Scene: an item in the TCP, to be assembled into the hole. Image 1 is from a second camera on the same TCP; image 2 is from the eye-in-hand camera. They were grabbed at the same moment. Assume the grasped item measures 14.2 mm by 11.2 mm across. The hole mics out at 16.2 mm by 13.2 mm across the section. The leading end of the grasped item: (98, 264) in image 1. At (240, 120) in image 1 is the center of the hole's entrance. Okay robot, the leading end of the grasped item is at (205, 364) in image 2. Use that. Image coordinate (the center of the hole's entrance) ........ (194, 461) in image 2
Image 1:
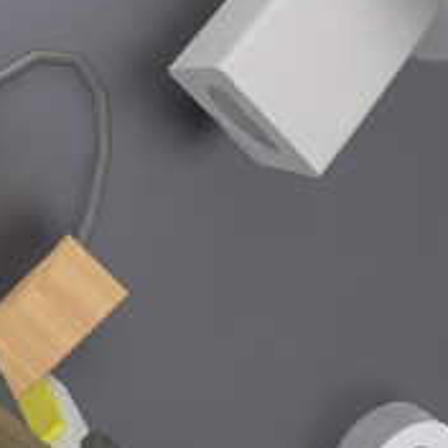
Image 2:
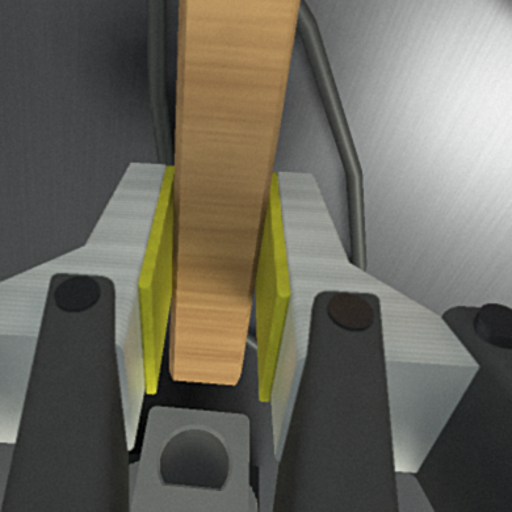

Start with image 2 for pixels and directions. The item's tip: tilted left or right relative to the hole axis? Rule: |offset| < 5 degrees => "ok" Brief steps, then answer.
Tip at (205, 364)
50 mm back along its center line: (226, 134)
If it were straight, that would be at (217, 140)
The difference has a component of 9.0 px right
At about 7.27 px/mm, that's 9.0 / 7.27 = 1.2 mm
Its tail end leans asin(1.2 / 50) = 1° that way, so its tip points left
So: ok

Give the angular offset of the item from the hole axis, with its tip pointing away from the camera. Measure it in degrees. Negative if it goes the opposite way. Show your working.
If it were straight, the item would be seen about 35° from end-on
It's seen about 37° from end-on
Its tail end leans 37 - 35 = 2° away from the camera, so its tip points towards the camera
So: -2

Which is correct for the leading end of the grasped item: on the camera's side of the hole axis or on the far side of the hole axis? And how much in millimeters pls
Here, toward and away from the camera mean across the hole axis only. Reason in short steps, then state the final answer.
Image 2: tip at (205, 364), hole at (194, 461)
Image 1: tip at (98, 264), hole at (240, 120)
Let g be the gap along the axis, d the offset away from image 2's camera, and s the offset to the right in image 2
s ≈ 1.3 mm
In image 2 it looks 16.7 mm out along the axis: 0.43 g + 0.9 d - 0.01 s = 16.7
In image 1 it looks 32.8 mm out along the axis: 0.97 g + 0.23 d - 0.07 s = 32.8
Solving: g = 33.3 mm, d = 2.7 mm
So: far side, 2.7 mm

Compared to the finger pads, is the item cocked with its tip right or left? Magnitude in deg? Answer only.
left, 1 degree

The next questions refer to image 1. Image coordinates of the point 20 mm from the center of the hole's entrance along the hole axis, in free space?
(162, 211)

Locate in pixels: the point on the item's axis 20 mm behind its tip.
(13, 348)

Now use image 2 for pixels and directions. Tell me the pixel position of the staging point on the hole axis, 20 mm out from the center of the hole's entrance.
(196, 414)

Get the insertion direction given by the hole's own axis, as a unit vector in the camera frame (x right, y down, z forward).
[-0.04, 0.81, 0.58]

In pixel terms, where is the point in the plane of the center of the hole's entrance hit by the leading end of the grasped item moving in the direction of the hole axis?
(200, 450)

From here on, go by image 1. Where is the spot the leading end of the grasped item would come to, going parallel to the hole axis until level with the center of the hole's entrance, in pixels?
(229, 115)

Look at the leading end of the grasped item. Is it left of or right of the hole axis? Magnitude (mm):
left, 2.0 mm
